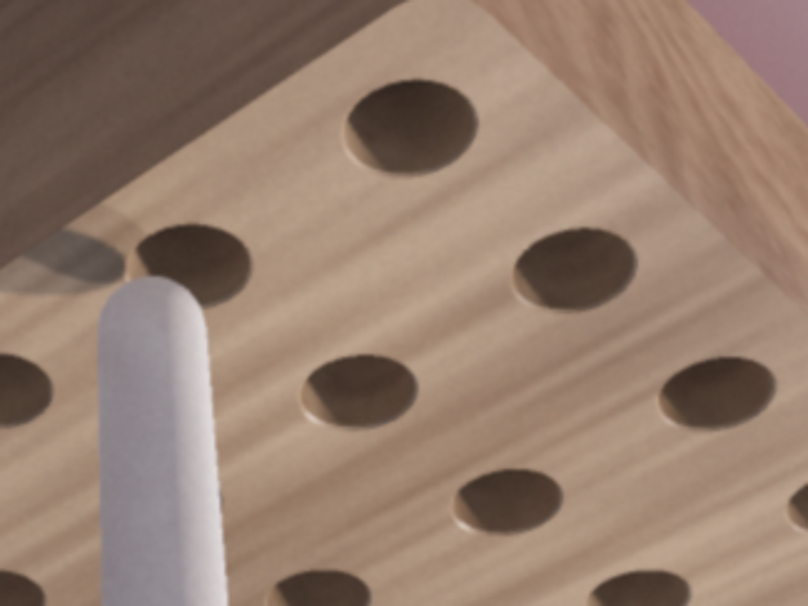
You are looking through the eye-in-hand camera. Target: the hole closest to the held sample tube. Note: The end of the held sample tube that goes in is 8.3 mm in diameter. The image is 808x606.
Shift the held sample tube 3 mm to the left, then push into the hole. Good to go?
Not yet. That move goes the wrong way. Shift the held sample tube 3 mm to the right. Then guide it straight in.

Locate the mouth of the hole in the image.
(188, 268)

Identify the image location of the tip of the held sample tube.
(149, 290)

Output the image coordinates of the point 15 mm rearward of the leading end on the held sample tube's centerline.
(157, 454)

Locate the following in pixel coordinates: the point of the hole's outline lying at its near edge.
(186, 226)

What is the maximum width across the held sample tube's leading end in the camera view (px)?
48 px

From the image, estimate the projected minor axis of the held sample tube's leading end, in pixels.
32 px

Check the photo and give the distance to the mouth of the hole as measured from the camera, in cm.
14.3 cm

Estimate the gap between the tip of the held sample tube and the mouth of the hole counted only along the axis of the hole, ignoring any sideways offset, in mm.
2 mm

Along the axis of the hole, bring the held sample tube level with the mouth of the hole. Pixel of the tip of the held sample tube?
(148, 273)

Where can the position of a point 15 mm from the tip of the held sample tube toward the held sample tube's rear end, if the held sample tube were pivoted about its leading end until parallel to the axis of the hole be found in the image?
(158, 454)
